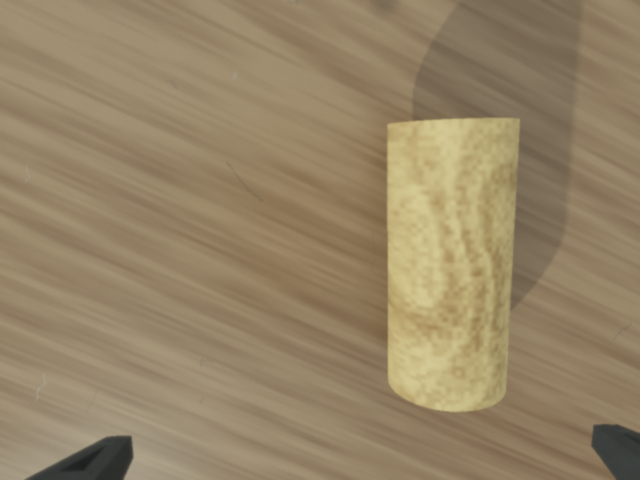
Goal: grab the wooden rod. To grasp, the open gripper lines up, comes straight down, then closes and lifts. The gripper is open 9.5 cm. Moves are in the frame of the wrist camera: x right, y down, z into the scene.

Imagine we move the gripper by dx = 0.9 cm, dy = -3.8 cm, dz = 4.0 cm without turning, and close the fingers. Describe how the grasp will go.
It's held firmly, and lifts cleanly.
